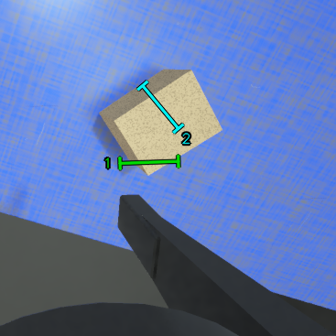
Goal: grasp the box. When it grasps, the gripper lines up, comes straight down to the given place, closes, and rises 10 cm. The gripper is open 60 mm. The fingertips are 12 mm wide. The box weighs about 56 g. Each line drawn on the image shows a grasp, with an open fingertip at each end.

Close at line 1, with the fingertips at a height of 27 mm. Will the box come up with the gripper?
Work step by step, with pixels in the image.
Open fingertips: [120, 163] and [178, 161]
Way in: clear.
The fingers overlap it by 15 mm from their tips.
They meet a corner or a slope.
That's too steep for friction to hold.
Answer: No.
